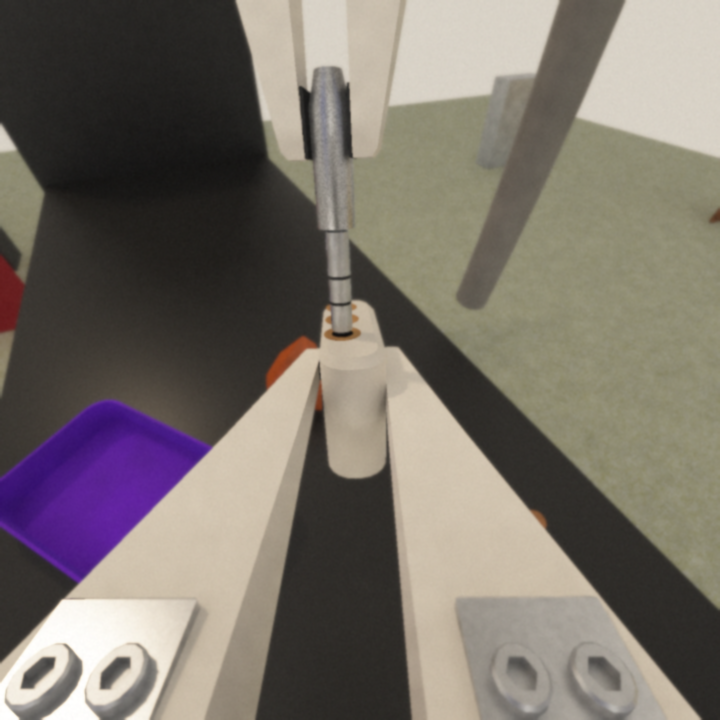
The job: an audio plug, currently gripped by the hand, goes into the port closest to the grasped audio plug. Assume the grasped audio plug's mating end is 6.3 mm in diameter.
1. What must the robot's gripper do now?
It's lined up and straight, so push it straight in.
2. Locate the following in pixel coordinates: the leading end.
(342, 331)
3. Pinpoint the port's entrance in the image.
(342, 333)
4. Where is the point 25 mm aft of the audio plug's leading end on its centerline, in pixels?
(337, 246)
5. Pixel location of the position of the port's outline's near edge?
(342, 337)
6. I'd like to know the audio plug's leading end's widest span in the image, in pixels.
14
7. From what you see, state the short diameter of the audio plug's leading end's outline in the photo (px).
5
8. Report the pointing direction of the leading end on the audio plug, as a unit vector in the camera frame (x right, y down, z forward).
[0.03, 0.89, 0.45]
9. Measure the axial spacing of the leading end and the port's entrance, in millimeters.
0.7
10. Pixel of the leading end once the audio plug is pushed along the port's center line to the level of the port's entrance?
(342, 333)
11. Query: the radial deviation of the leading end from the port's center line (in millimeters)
0.0
